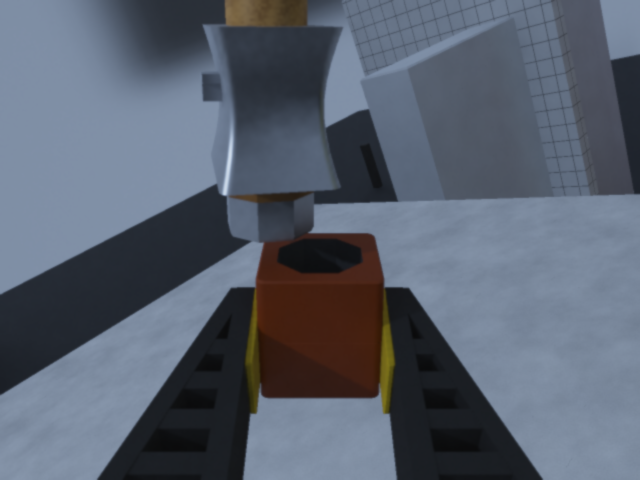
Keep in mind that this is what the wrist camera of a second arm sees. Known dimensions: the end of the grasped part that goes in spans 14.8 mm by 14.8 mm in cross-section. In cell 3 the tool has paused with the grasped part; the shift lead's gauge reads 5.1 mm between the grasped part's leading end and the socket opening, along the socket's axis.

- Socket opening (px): (320, 254)
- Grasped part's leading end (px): (270, 228)
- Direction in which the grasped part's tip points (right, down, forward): [-0.01, 0.93, 0.35]
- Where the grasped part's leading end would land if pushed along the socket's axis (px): (271, 253)
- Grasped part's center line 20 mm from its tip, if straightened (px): (266, 118)
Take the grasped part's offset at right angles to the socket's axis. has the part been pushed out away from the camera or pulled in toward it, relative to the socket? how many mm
pushed out away from the camera, 1 mm
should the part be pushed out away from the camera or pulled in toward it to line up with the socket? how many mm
pulled in toward the camera, 1 mm
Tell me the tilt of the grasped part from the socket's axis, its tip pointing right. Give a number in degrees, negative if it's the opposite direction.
0
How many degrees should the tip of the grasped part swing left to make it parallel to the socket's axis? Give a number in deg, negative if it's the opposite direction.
0
